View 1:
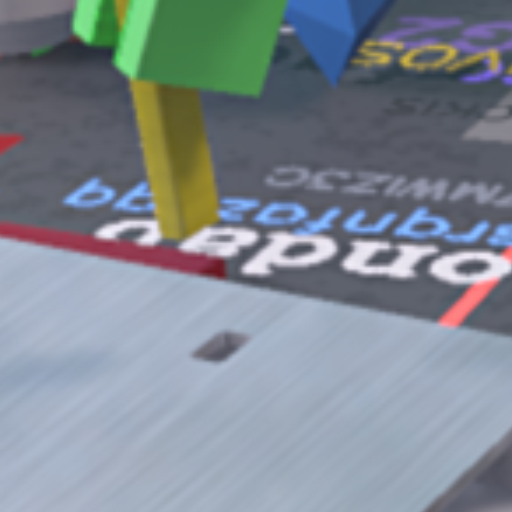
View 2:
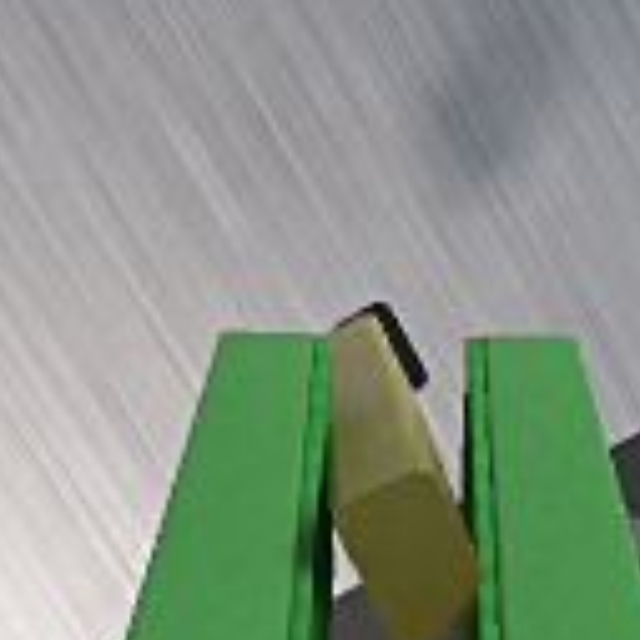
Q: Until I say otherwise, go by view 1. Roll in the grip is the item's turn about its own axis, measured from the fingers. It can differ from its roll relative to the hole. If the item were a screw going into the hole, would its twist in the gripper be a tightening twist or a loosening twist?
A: It would be a loosening twist of 27 degrees.
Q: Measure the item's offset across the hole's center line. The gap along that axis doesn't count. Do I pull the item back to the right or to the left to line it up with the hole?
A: right
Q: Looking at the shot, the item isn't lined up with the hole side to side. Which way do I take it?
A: Right
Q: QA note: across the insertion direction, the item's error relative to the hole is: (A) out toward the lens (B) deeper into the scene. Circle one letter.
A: A
